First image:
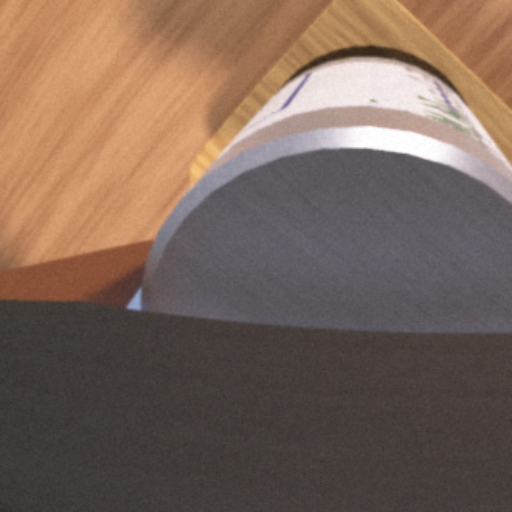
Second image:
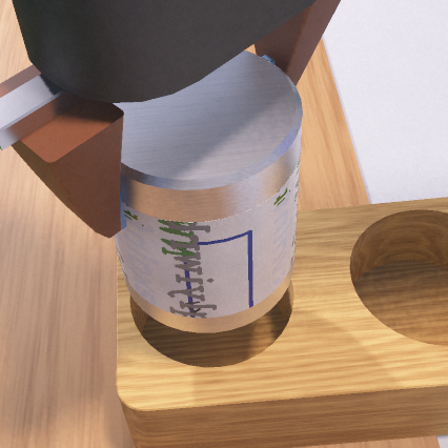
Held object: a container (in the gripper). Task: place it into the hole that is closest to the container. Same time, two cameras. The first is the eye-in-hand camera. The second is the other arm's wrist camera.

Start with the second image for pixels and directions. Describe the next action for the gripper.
It's lined up and straight, so guide it straight in.
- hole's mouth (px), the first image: x=368, y=156
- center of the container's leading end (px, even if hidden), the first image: x=366, y=179
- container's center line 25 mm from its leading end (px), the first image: x=364, y=214
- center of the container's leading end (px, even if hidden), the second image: x=207, y=261
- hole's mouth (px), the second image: x=211, y=293
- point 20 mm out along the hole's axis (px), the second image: x=208, y=263
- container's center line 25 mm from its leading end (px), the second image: x=203, y=219
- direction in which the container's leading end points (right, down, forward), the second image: [0.09, 0.67, 0.73]
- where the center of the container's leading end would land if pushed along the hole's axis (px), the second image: x=210, y=293
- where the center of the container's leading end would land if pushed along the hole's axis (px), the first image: x=367, y=156
